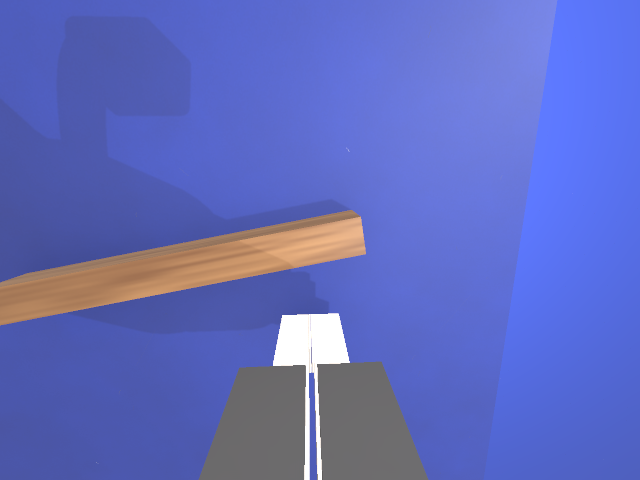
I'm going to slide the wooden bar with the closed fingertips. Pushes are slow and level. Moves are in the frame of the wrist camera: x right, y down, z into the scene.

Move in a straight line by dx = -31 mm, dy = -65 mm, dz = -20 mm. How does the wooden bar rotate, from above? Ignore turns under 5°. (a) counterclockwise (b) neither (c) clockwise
a
